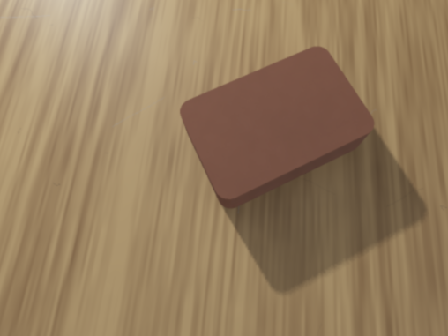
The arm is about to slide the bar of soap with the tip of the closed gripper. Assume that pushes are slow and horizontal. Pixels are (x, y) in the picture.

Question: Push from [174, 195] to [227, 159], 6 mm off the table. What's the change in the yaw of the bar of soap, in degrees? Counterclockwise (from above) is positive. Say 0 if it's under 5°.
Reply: 0
